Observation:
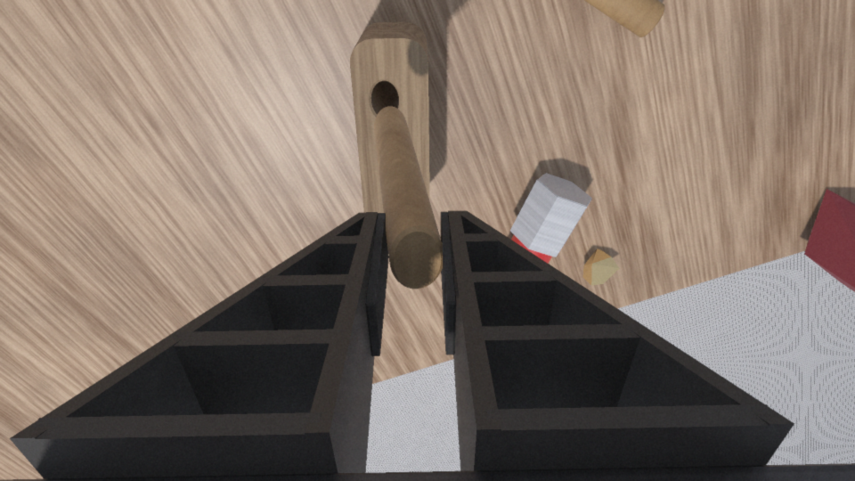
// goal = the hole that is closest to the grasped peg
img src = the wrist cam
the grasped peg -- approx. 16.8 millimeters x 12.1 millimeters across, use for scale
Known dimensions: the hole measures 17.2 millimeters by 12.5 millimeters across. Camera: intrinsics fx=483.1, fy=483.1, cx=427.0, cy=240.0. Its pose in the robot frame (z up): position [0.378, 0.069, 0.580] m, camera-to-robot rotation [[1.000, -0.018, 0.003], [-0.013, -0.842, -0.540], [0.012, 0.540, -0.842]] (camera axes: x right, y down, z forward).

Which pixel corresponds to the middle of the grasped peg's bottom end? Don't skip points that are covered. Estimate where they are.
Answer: (390, 128)
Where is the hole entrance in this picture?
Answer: (385, 100)
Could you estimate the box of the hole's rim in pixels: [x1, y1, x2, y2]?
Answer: [370, 81, 399, 119]
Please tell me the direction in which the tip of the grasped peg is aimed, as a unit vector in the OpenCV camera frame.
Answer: [-0.13, -0.53, 0.84]
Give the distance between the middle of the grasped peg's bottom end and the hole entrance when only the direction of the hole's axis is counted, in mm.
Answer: 45.5 mm
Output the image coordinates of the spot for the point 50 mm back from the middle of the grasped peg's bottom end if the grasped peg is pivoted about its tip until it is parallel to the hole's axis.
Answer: (381, 191)
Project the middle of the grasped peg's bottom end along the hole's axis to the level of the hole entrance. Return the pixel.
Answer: (395, 92)
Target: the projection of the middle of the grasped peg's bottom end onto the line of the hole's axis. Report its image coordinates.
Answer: (377, 137)
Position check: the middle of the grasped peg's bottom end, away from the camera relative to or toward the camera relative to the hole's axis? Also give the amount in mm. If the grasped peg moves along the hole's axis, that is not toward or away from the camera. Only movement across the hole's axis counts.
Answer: toward, 4.5 mm
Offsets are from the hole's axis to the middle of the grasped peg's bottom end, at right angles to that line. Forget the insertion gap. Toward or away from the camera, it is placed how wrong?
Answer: Too much toward the camera
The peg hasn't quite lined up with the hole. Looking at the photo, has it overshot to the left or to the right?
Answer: It has overshot to the right.
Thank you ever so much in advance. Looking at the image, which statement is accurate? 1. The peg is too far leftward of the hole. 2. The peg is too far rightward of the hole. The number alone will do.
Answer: 2
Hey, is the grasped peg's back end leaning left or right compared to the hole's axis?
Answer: right
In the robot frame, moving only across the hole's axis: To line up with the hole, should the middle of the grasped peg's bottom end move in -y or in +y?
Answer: -y
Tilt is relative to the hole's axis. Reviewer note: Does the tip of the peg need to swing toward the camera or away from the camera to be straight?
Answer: The tip needs to swing 2° toward the camera.
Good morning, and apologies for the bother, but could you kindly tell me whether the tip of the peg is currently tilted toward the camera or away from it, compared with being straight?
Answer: Away
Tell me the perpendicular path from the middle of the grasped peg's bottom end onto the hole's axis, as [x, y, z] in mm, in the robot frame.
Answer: [-5.0, -3.4, 0.0]
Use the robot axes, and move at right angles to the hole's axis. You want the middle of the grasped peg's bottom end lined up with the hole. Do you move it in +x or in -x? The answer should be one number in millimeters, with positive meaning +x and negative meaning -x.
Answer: -5.0
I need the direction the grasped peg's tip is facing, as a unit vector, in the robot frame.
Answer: [-0.12, 0.00, -0.99]
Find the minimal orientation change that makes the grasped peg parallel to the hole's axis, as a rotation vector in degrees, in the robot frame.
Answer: [0, -7, 0]
